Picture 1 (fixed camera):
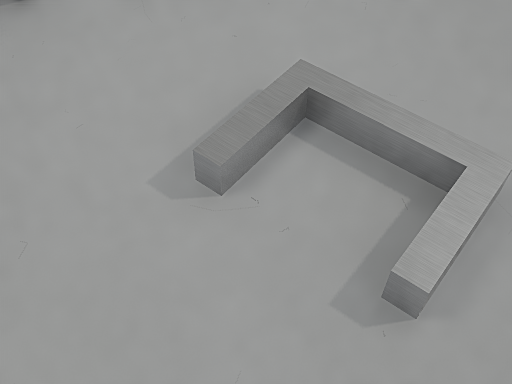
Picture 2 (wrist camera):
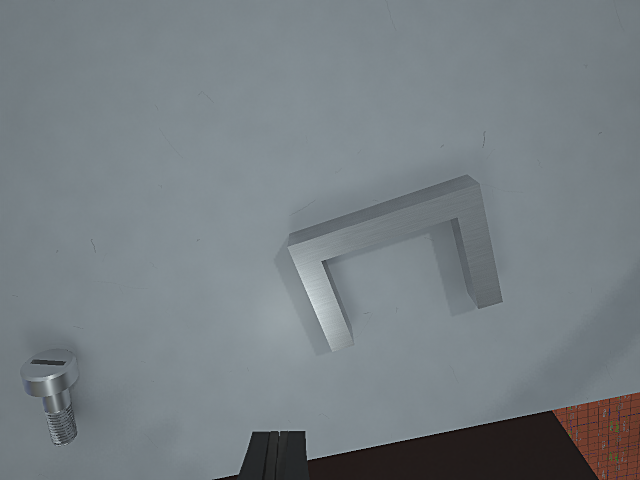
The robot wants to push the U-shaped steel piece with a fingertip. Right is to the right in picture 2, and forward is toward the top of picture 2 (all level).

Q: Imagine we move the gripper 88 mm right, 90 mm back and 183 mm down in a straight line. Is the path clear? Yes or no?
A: Yes
